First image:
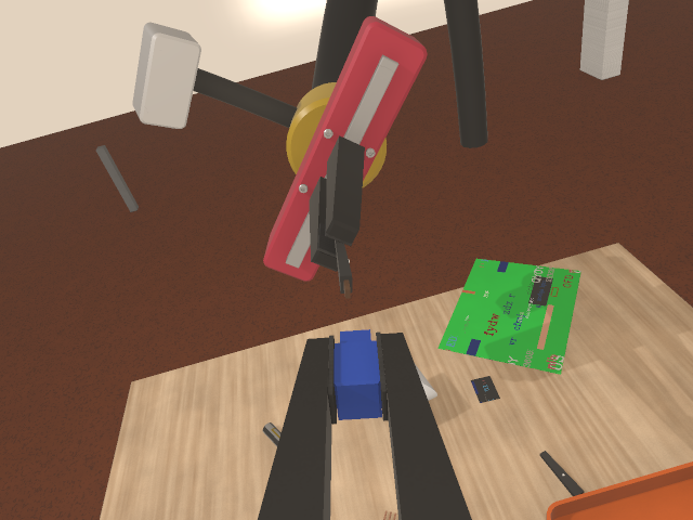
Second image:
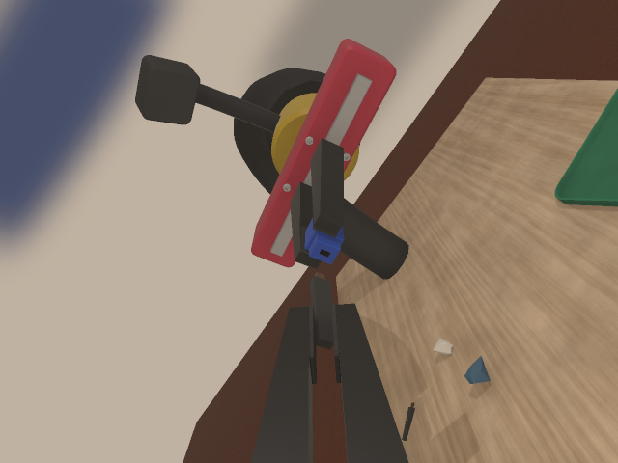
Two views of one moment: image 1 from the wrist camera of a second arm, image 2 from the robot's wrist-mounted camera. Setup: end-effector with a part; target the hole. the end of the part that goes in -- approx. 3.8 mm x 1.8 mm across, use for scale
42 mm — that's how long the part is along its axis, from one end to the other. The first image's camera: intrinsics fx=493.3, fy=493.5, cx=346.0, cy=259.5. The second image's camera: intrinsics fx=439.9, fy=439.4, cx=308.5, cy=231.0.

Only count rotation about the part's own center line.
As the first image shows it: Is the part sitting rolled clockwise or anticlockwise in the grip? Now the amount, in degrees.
anticlockwise, 25.9 deg
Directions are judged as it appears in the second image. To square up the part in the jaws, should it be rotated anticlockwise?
yes
